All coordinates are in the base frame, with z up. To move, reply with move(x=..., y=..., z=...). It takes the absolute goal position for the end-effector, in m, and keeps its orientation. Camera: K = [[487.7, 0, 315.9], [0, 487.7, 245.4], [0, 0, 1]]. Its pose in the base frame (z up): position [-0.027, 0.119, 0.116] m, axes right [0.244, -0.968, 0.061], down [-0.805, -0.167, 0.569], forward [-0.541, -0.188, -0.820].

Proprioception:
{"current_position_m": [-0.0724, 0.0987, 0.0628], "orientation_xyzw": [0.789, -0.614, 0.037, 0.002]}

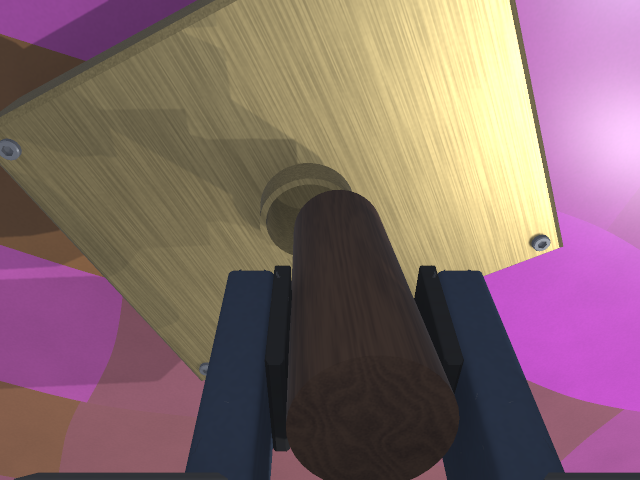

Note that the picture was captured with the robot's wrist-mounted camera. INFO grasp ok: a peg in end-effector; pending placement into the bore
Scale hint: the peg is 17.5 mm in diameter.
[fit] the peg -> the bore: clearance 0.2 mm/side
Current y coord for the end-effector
0.0987

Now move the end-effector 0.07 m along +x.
move(x=-0.0024, y=0.0987, z=0.0628)

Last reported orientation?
[0.789, -0.614, 0.037, 0.002]
